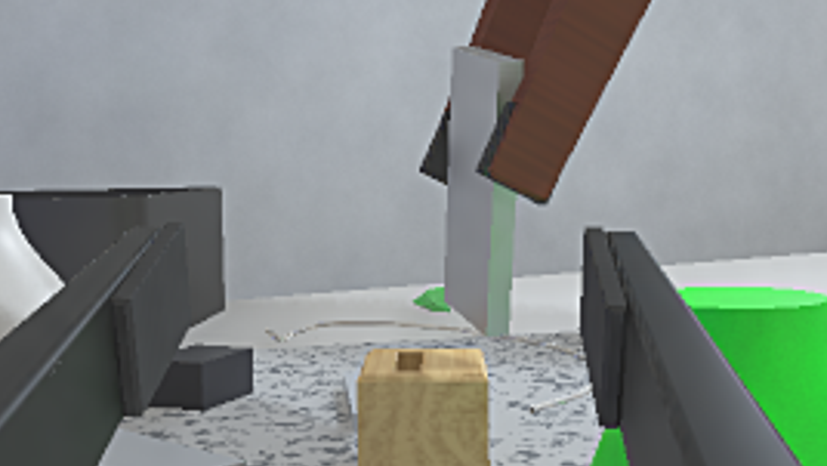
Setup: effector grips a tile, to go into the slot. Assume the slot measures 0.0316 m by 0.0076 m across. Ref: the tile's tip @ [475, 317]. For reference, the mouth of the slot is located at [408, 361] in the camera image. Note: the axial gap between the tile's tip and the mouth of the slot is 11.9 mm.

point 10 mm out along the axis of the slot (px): [407, 326]
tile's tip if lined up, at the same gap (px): [407, 319]
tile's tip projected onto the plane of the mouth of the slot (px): [475, 359]
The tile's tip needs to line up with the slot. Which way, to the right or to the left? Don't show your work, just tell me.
left
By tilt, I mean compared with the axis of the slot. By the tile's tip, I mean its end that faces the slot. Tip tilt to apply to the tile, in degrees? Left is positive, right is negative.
-3°
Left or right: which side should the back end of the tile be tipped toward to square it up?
Left
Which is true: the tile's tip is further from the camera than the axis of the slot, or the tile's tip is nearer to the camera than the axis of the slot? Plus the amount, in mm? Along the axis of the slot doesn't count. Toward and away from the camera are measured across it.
Can't tell exactly from this view: probably between 13.0 mm nearer and 7.0 mm further. A closer look or another angle would help.
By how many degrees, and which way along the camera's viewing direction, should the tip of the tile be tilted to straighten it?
12° toward the camera
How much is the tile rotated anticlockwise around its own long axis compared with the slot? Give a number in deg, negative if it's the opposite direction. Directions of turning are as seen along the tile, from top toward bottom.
+22
